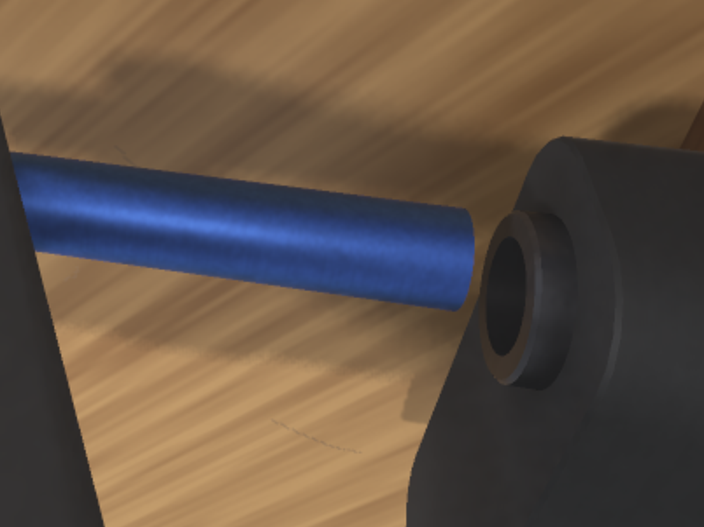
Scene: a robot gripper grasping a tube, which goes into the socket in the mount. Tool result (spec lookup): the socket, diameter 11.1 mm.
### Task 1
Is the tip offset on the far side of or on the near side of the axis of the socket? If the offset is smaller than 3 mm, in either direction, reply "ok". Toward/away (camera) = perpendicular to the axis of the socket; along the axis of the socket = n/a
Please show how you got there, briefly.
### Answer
Tip at (458,259), socket at (504,295)
Gap along the axis ≈ 4.5 mm
Pushed straight in, it lands at (510,266)
Its miss has a component of 2.6 px to the near side
Scale that way ≈ 3.6 px/mm
Offset = 2.6 / 3.6 = 0.7 mm
Answer: ok
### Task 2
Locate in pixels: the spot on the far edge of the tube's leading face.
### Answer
(444,258)
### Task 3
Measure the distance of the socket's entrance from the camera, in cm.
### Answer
10.6 cm
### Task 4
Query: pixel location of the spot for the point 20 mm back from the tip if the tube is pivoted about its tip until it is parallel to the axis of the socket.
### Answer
(239,230)
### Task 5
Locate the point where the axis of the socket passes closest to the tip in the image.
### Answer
(453,288)
